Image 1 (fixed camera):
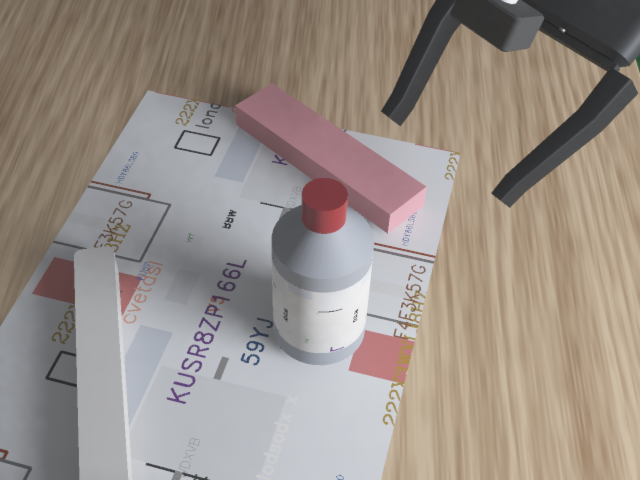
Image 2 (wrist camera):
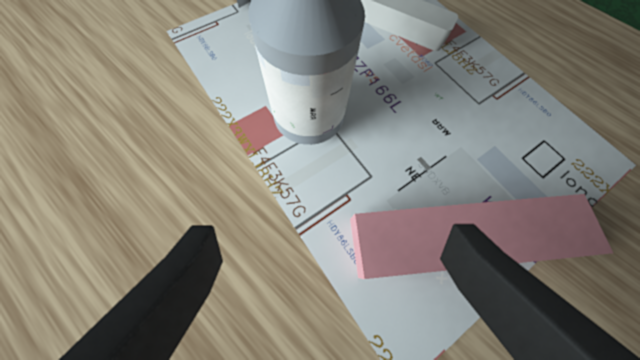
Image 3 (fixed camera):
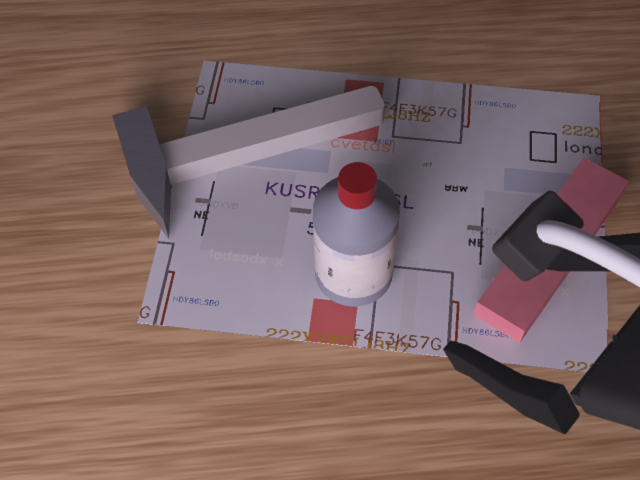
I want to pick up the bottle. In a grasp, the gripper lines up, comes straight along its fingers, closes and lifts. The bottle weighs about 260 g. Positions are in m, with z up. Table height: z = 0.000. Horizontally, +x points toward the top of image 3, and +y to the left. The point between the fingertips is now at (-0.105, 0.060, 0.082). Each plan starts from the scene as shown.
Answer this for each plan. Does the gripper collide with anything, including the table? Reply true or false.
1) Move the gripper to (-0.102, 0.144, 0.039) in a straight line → false
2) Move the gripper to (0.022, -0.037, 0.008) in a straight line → true
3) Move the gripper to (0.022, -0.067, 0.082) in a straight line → false
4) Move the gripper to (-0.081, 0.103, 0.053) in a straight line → false
